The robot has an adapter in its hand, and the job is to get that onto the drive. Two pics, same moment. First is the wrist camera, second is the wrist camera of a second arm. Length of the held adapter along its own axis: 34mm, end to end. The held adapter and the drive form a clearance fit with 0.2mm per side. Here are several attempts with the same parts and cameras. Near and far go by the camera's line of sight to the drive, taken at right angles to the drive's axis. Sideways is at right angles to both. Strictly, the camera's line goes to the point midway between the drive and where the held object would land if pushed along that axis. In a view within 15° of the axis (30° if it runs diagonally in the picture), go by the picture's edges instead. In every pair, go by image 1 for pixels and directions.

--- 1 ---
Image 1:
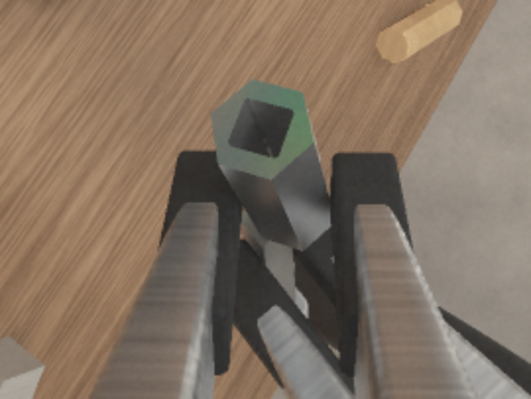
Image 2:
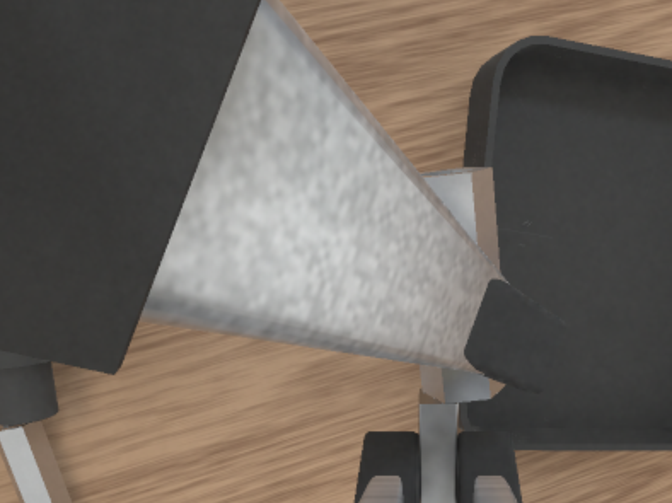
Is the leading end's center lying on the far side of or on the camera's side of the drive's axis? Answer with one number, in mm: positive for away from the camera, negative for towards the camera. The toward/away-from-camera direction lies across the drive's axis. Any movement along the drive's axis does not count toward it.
+0.4
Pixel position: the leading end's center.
(294, 209)
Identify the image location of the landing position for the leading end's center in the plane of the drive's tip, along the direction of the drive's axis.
(295, 214)

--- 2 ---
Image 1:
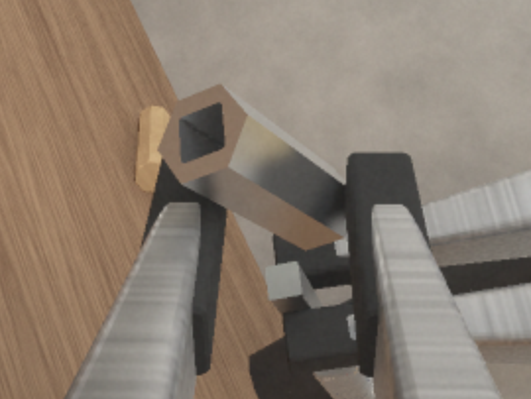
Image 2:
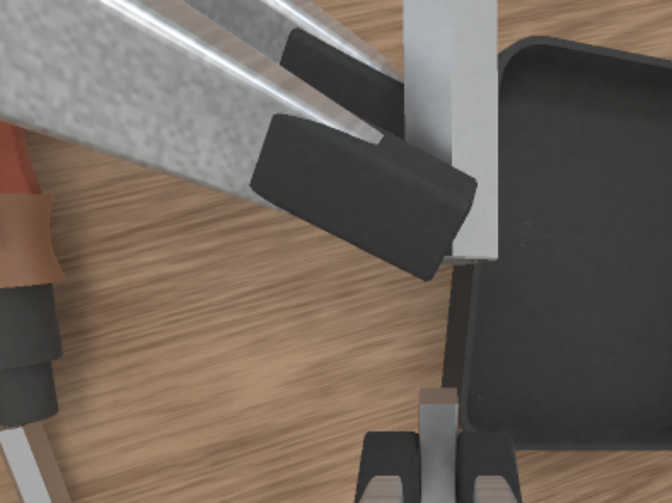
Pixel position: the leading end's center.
(320, 208)
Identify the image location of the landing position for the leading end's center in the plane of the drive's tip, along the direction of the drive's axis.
(342, 259)

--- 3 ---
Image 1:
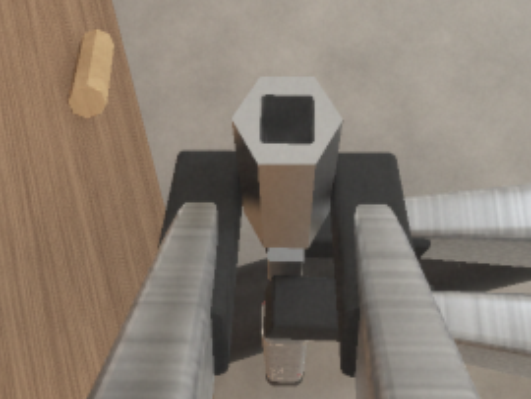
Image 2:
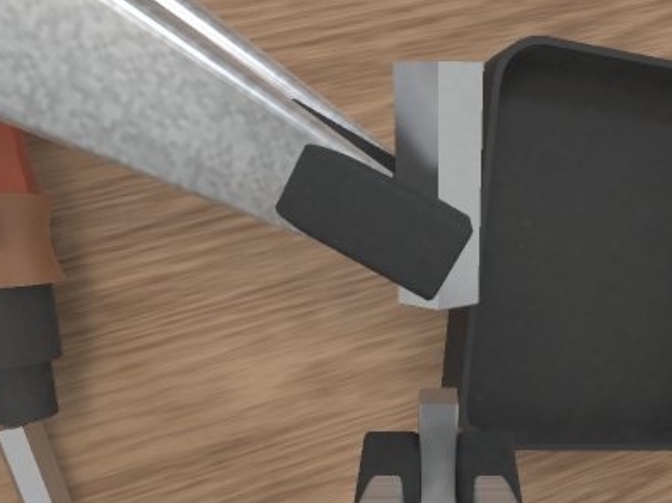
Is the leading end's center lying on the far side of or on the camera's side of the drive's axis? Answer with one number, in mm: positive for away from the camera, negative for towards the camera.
0.0
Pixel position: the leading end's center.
(286, 211)
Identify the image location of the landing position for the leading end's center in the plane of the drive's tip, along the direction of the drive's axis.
(285, 243)
